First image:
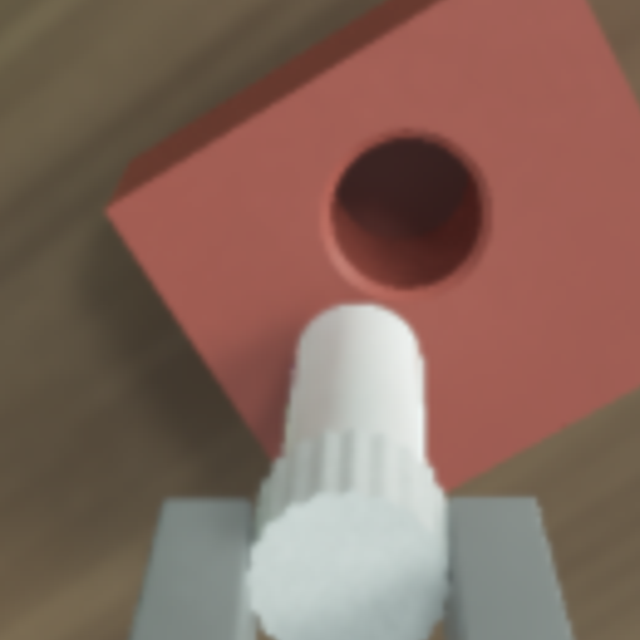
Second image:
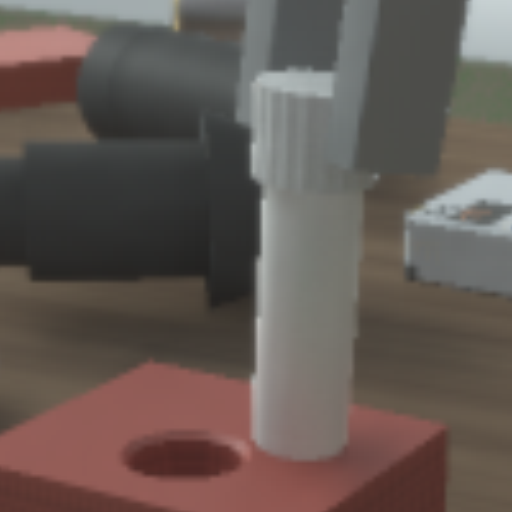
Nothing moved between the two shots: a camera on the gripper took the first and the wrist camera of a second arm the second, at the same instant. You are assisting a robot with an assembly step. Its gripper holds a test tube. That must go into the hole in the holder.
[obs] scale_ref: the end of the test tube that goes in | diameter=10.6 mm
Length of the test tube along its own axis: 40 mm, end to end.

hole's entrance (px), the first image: (406,217)
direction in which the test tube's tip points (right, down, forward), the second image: [-0.09, 0.91, 0.41]
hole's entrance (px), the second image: (185,454)
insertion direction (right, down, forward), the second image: [-0.04, 0.91, 0.42]

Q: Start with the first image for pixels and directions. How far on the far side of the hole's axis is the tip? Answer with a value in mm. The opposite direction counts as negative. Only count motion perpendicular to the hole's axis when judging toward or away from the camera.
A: 12
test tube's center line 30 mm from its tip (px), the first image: (351,516)
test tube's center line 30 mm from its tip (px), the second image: (314,178)
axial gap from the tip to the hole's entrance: 0 mm
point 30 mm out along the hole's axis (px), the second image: (178,184)

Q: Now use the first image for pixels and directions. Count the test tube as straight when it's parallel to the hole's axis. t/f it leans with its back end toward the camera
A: false

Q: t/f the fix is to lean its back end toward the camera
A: true
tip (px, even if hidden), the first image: (357,359)
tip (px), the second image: (299,443)

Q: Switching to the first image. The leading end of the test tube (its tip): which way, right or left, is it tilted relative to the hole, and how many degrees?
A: Right, 2°

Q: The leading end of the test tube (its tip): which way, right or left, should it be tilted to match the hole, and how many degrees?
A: Left, 2°
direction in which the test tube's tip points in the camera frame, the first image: [0.00, -0.51, 0.86]
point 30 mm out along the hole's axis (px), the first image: (422,328)
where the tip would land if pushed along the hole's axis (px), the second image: (299,447)
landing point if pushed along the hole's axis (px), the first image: (357,358)

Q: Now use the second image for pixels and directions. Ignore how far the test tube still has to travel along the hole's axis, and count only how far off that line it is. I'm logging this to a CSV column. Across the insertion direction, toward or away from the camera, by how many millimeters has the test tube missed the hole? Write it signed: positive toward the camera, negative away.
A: -2
